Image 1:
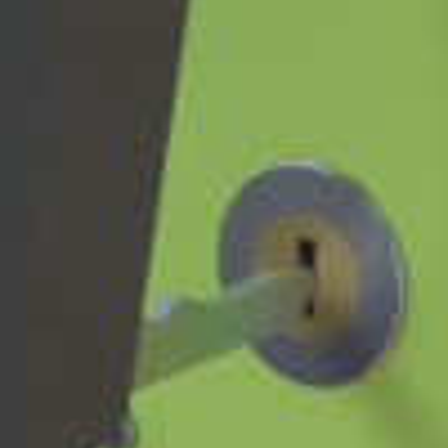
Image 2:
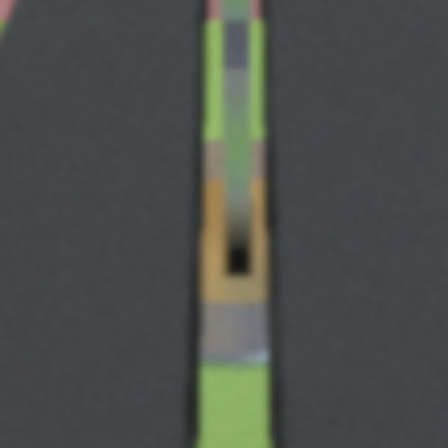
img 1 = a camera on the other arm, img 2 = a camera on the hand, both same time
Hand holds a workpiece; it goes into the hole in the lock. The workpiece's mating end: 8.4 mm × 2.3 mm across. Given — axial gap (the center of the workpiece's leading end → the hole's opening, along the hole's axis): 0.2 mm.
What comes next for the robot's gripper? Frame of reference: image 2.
It's lined up and straight, so slide it straight in.
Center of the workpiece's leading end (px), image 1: (305, 278)
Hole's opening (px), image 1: (306, 277)
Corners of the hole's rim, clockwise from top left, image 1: (298, 236), (317, 241), (313, 318), (294, 312)
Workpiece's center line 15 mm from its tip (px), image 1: (219, 313)
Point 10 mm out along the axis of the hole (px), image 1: (249, 300)
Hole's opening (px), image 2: (238, 237)
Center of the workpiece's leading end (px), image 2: (238, 236)
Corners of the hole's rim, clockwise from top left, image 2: (223, 200), (252, 200), (253, 277), (223, 277)
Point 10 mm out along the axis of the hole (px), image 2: (238, 154)
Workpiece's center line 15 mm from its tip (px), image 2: (236, 108)
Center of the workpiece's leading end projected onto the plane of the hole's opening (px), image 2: (238, 237)
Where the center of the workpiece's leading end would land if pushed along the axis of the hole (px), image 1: (306, 277)
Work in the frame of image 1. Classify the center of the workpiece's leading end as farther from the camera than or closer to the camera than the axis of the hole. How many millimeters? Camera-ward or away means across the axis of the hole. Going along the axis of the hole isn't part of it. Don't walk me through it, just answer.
0.0 mm
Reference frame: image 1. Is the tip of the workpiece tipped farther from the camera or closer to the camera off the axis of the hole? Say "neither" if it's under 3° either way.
neither
